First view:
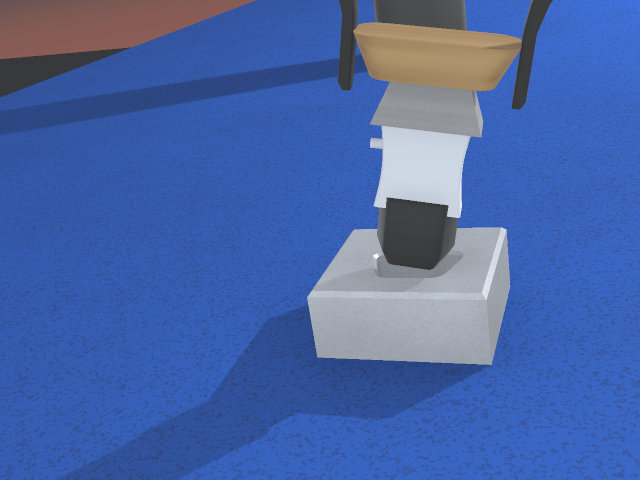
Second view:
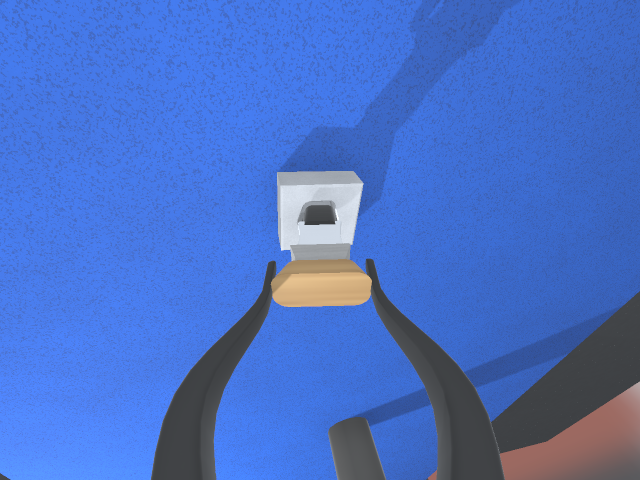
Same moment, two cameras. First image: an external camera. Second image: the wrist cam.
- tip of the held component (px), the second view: (319, 213)
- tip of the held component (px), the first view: (412, 258)
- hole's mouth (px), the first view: (413, 263)
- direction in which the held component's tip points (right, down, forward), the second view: [-0.01, -0.60, 0.80]
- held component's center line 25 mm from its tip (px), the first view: (422, 171)
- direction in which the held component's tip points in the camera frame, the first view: [-0.05, 0.90, 0.43]
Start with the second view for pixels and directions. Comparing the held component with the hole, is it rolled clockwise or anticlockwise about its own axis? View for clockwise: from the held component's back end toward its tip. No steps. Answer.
anticlockwise
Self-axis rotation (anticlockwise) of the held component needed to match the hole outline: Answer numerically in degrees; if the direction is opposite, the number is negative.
-6
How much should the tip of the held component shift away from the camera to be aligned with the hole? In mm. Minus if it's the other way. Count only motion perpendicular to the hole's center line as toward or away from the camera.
2.0
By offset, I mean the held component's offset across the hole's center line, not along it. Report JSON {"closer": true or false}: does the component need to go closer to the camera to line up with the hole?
{"closer": false}
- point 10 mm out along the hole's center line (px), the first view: (410, 230)
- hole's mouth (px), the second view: (318, 213)
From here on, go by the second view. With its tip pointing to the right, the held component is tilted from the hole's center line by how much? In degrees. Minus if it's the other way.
11
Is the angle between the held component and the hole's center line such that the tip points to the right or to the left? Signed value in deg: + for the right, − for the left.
11
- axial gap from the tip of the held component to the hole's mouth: 2.5 mm
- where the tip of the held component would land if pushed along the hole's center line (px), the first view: (412, 267)
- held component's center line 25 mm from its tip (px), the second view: (320, 239)
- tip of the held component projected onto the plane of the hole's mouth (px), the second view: (318, 210)
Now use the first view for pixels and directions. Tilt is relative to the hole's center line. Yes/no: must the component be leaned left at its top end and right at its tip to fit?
yes
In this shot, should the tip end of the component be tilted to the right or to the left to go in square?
It should be tilted to the right.
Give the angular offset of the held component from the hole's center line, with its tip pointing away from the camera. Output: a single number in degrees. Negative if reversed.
2
